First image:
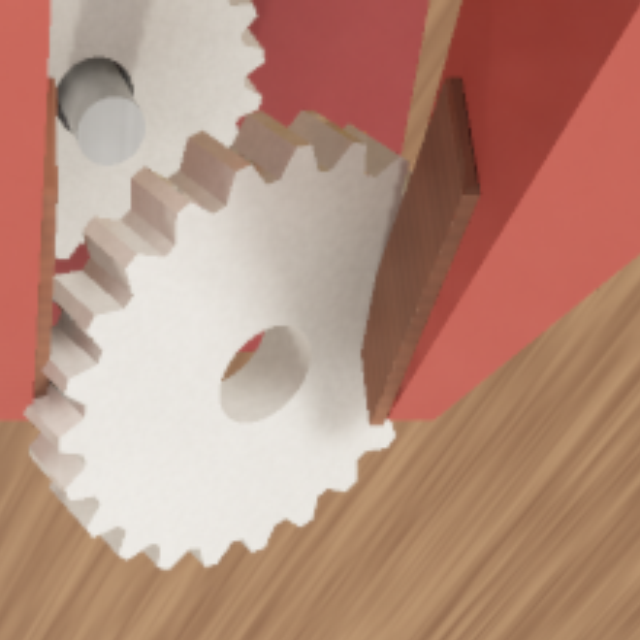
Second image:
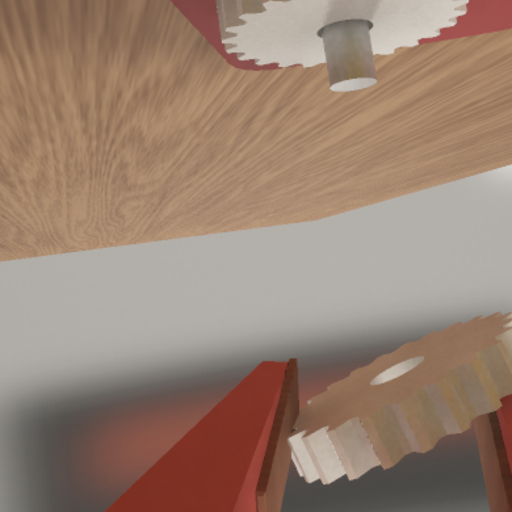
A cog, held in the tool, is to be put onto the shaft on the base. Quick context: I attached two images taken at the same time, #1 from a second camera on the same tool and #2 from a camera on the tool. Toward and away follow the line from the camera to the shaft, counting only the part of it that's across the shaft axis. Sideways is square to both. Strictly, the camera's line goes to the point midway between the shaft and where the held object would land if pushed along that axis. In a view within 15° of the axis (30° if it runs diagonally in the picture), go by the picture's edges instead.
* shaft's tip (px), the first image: [111, 131]
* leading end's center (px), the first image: [221, 337]
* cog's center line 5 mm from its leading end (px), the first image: [251, 363]
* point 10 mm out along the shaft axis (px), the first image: [130, 169]
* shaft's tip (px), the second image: [353, 84]
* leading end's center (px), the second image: [397, 370]
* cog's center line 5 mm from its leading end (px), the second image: [410, 398]
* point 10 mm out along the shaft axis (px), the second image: [362, 141]
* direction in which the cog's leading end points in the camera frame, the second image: [-0.44, -0.89, 0.09]
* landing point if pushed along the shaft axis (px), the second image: [352, 83]
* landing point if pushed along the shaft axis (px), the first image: [111, 122]
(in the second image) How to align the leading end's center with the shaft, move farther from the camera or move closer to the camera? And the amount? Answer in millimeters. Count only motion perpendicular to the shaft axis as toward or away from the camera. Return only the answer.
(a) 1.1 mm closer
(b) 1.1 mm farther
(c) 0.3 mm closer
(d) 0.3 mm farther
b
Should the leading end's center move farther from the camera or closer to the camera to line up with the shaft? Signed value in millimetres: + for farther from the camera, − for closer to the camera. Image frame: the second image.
1.1
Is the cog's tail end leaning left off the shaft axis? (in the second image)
no
